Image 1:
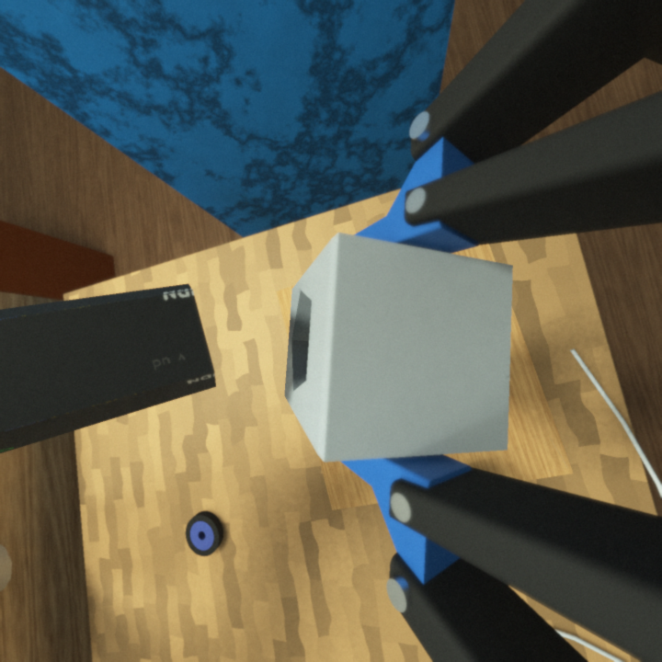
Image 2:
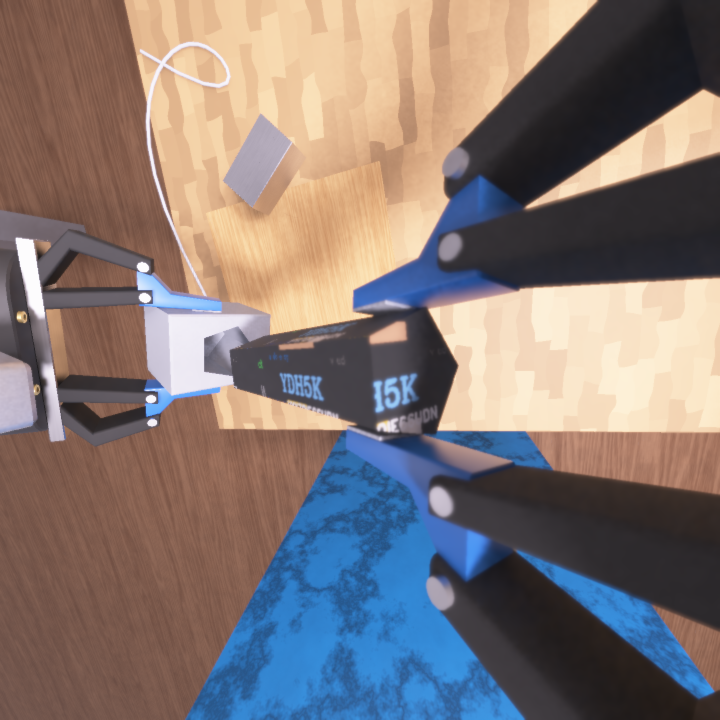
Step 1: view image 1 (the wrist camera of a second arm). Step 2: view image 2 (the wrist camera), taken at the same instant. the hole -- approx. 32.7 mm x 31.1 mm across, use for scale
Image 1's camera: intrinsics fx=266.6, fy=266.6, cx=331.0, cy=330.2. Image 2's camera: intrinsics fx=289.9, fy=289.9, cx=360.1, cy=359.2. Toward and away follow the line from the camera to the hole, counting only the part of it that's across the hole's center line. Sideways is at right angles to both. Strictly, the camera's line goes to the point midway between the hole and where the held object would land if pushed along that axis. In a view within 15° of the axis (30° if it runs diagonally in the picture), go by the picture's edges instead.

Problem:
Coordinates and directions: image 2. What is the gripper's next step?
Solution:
Swing the held piece's rear end 8° toward the bottom of the picture and 19° further from the camera, pivoting on its tip. Shift the held piece 2.3 mm toward the bottom of the picture and 2.9 mm nearer to the camera. Then slide it straight in.

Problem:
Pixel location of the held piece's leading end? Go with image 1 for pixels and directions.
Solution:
(202, 334)

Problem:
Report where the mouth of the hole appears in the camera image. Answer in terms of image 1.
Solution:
(299, 340)

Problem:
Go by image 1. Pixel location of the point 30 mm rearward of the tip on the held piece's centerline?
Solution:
(65, 364)

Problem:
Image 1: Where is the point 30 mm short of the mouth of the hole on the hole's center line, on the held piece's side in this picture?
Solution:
(190, 332)

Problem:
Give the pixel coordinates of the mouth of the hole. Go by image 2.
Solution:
(228, 352)

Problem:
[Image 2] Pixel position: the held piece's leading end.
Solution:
(258, 365)

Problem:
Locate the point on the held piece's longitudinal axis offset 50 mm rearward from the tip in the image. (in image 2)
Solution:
(297, 367)

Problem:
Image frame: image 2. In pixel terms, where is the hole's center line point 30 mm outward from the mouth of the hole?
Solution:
(254, 368)

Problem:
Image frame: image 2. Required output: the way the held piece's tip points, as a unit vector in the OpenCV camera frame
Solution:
[-0.61, 0.00, 0.79]

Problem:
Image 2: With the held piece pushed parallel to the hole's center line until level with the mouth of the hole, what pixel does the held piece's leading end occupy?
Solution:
(234, 352)

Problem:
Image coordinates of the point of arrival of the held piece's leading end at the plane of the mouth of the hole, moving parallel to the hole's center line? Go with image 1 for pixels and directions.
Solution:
(297, 340)
